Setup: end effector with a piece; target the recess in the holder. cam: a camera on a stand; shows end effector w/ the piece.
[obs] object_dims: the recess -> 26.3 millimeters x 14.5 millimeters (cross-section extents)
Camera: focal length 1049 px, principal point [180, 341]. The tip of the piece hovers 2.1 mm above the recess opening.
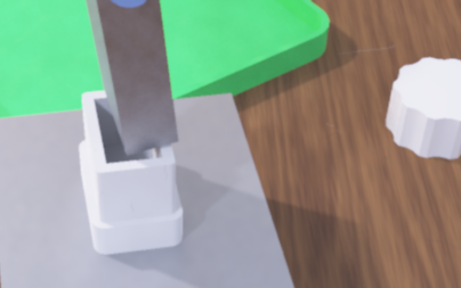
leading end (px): [140, 114]
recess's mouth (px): [127, 127]
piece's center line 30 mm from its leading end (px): [125, 25]
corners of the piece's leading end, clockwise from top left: [103, 88], [153, 75], [178, 142], [126, 156]
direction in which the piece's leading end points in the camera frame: [0.09, 0.52, 0.85]
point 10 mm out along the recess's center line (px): [125, 96]
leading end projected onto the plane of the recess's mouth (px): [140, 121]

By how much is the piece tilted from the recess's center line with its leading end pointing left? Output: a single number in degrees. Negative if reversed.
-6

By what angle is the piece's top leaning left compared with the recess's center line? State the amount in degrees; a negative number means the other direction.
6

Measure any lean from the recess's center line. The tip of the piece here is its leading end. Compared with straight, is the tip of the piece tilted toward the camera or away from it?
The tip is tilted 7° away from the camera.

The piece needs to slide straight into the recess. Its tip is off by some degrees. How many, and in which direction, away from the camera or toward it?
7 degrees, away from the camera.

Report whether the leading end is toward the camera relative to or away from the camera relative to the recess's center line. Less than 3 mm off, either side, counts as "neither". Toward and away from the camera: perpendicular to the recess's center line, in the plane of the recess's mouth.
neither

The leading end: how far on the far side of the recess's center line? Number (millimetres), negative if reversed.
2.3

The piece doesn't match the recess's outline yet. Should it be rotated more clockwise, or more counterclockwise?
It should be rotated more clockwise.

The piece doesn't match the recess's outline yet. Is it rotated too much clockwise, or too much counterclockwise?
It's rotated too much counterclockwise.
